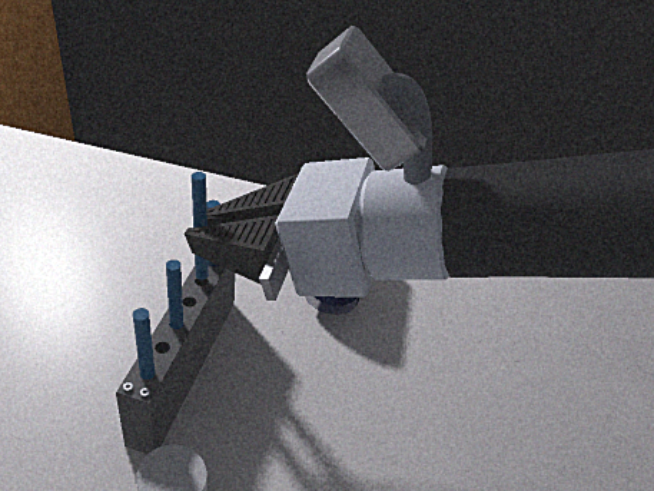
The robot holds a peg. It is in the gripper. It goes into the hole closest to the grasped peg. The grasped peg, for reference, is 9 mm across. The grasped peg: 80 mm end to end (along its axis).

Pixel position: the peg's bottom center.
[202, 275]
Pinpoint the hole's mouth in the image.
[201, 281]
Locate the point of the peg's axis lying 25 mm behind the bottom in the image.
[201, 246]
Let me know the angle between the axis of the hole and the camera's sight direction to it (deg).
46
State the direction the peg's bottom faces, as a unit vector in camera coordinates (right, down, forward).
[0.00, 0.75, 0.66]
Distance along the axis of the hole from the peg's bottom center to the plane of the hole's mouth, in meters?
0.0050 m
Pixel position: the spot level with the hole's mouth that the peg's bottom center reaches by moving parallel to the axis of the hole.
[202, 280]
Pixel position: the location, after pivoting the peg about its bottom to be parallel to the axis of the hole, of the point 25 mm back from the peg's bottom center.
[201, 247]
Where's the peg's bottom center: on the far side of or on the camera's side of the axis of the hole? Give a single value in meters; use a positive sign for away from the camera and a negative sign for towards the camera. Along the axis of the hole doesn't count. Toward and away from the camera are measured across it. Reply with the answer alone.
0.0006
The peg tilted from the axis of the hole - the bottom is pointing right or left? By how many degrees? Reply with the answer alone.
1° right
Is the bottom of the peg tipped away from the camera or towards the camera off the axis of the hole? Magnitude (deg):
2° towards
